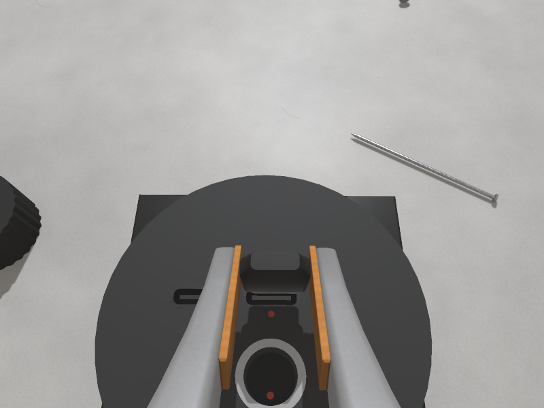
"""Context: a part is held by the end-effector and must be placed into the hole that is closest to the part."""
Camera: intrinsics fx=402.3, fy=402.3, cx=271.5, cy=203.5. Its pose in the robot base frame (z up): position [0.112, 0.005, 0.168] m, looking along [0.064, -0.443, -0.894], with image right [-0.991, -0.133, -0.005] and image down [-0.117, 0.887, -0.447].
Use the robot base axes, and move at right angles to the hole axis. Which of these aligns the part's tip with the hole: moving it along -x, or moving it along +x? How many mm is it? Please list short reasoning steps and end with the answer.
Move right ≈ -1.2 mm, along [-0.99, -0.13, 0.00]
Move toward the bottom of the picture ≈ 1.6 mm, along [-0.13, 0.99, 0.00]
x: -1.2 × -0.99 + 1.6 × -0.13 = 1.0 mm
So: +x, 1.0 mm
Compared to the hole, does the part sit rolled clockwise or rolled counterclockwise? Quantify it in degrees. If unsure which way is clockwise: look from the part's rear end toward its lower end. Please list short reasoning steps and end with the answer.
Across its lower end, its midline runs from (249, 286) to (300, 286)
Matched to the hole, that would run from (249, 286) to (300, 286)
So it's rolled about 0°
So: 0°
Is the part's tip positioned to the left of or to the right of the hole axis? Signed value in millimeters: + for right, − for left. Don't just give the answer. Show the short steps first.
Lower end at (275, 286), hole at (271, 297)
Gap along the axis ≈ 7.1 mm
Pushed straight in, it lands at (275, 292)
Its miss has a component of 3.7 px right
Scale that way ≈ 3.13 px/mm
Offset = 3.7 / 3.13 = 1.2 mm
So: 1.2
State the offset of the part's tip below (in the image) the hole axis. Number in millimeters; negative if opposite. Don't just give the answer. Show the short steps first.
Lower end at (275, 286), hole at (271, 297)
Gap along the axis ≈ 7.1 mm
Pushed straight in, it lands at (275, 292)
Its miss has a component of 5.0 px toward the top of the picture
Scale that way ≈ 3.11 px/mm
Offset = 5.0 / 3.11 = 1.6 mm
So: -1.6
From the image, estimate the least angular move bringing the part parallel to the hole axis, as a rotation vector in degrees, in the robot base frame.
[0, 0, 0]
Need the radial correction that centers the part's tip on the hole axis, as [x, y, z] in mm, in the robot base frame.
[0.9, 1.7, 0.0]
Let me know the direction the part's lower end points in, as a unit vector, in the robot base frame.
[0.00, 0.00, -1.00]
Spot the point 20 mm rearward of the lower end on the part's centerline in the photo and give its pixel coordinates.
(275, 266)
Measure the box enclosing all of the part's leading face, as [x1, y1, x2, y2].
[249, 279, 300, 293]
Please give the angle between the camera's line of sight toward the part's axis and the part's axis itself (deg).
15°
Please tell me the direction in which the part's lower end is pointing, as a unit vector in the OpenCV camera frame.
[0.01, 0.45, 0.89]
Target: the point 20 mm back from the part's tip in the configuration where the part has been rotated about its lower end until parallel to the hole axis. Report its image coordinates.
(275, 266)
